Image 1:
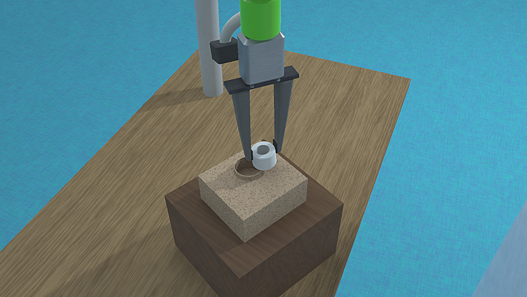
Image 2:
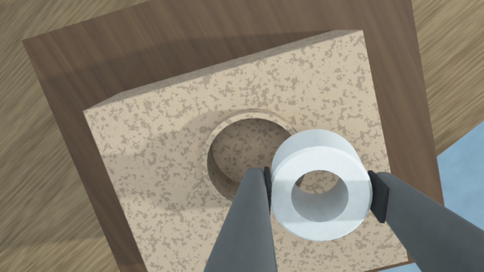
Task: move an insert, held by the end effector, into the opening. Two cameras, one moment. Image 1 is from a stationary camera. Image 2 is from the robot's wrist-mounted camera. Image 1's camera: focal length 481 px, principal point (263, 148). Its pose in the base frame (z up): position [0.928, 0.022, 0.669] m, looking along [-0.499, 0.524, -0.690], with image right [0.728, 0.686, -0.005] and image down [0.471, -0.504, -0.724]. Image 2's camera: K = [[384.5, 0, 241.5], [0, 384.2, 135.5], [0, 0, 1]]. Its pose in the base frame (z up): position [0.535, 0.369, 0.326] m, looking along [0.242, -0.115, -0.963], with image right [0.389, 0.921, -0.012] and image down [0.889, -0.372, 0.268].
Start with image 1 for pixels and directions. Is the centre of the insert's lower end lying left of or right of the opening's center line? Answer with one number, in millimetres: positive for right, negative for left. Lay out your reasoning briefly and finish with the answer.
Leading end at (264, 161), opening at (248, 166)
Gap along the axis ≈ 2.0 mm
Pushed straight in, it lands at (264, 162)
Its miss has a component of 16.3 px right
Scale that way ≈ 0.7 px/mm
Offset = 16.3 / 0.7 = 23.3 mm
=> +23.3
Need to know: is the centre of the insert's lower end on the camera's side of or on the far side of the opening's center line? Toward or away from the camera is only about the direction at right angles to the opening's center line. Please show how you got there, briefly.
Image 1: leading end at (264, 161), opening at (248, 166)
Image 2: leading end at (315, 171), opening at (253, 163)
Let g be the gap along the axis, d the offset away from image 1's camera, and s the offset to the right in image 1
s ≈ 23.2 mm
In image 1 it looks 6.0 mm out along the axis: 0.7 g + 0.72 d - 0.02 s = 6.0
In image 2 it looks 4.3 mm out along the axis: 0.34 g - 0.85 d + 0.41 s = 4.3
Solving: g = 2.1 mm, d = 7.0 mm
=> Far side
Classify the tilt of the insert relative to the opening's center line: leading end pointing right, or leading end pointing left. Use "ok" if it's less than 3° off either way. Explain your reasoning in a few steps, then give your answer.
Leading end at (264, 161)
20 mm back along its center line: (263, 151)
If it were straight, that would be at (264, 151)
The difference has a component of 1.5 px left
At about 0.72 px/mm, that's 1.5 / 0.72 = 2.1 mm
Its tail end leans asin(2.1 / 20) = 6° that way, so its leading end points right
=> Right
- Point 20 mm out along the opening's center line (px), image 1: (247, 155)
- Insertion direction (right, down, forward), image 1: [0.01, 0.72, 0.69]
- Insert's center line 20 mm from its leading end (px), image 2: (318, 192)
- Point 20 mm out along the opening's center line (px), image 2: (254, 183)
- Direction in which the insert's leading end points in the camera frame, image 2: [0.12, -0.26, 0.96]
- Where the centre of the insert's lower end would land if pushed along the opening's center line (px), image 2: (314, 169)
